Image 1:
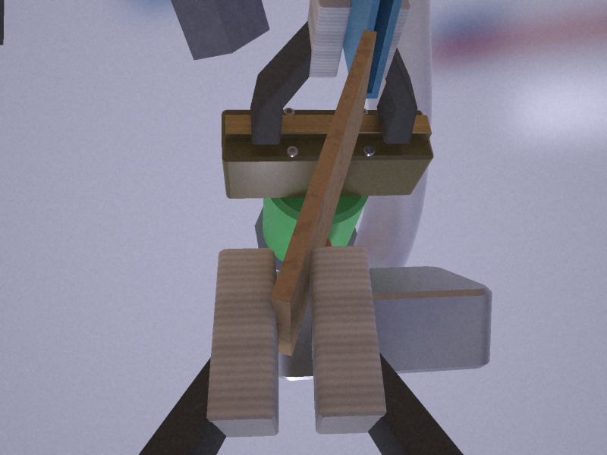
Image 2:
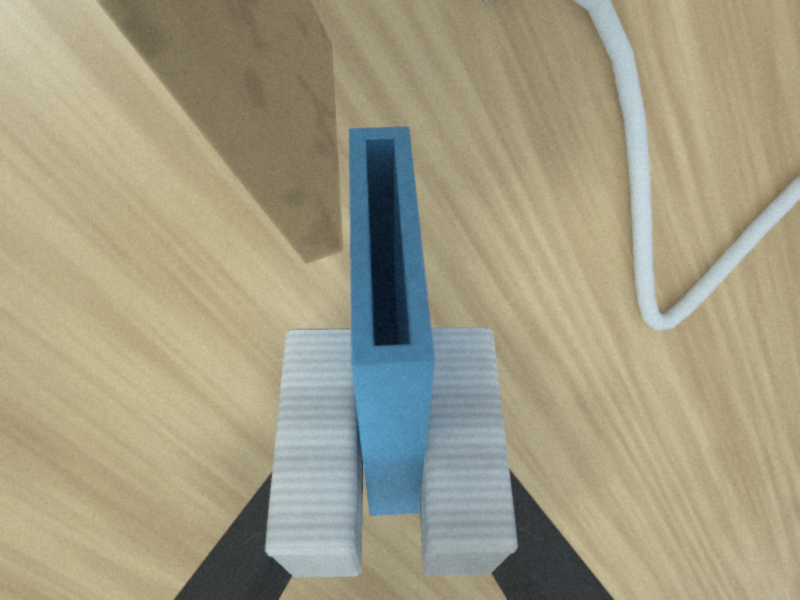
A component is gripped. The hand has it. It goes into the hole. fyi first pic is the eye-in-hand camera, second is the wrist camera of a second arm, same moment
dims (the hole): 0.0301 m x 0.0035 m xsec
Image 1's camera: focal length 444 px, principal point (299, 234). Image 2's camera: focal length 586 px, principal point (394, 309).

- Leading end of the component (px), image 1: (362, 81)
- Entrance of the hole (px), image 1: (375, 51)
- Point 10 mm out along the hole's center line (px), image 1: (382, 75)
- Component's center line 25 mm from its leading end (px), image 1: (340, 150)
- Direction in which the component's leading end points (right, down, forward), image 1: [0.28, -0.82, 0.50]
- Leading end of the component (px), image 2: (322, 137)
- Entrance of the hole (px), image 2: (385, 226)
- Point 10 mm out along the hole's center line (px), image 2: (383, 150)
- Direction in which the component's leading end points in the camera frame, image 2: [0.36, 0.54, 0.76]
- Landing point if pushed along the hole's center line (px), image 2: (333, 229)
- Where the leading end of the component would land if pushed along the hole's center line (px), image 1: (356, 52)
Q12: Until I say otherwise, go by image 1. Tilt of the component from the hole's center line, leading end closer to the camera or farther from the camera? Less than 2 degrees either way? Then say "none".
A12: Farther
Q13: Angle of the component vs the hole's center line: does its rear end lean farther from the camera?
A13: No
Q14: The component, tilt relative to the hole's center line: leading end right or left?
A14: Right
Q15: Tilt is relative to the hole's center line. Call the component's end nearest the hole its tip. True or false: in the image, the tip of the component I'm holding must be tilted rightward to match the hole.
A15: False
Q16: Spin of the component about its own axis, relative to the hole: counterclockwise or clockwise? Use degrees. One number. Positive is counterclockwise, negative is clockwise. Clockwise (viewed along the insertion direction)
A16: 2
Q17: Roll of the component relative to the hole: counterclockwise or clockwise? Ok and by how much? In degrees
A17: 2 degrees counterclockwise
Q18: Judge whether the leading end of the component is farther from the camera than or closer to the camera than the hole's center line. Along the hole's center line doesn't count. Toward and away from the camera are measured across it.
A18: Closer
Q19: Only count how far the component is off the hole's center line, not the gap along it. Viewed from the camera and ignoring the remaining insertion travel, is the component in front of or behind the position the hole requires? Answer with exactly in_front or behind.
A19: in_front
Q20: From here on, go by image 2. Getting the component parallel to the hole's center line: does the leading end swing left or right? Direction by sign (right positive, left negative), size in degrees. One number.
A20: -21
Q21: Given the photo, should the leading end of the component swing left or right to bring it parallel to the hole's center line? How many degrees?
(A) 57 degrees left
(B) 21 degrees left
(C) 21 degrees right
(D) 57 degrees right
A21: B
